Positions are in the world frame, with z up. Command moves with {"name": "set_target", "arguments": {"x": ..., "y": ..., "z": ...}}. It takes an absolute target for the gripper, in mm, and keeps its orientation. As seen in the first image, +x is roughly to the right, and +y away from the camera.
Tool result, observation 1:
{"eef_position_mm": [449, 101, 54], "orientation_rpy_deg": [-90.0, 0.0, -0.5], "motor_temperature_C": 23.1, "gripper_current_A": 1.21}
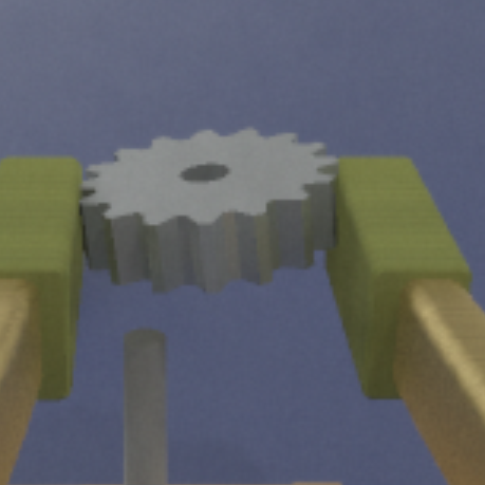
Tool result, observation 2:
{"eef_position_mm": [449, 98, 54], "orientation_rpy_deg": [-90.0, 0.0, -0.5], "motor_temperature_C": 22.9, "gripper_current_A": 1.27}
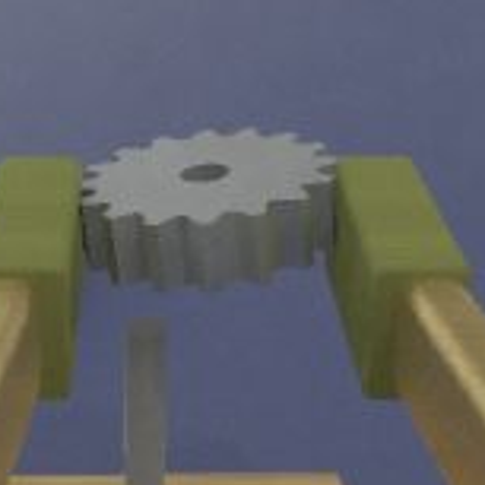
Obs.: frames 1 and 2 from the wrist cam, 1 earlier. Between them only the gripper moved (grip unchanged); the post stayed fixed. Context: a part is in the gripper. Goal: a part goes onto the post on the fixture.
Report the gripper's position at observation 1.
[449, 101, 54]

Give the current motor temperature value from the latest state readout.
22.9 C
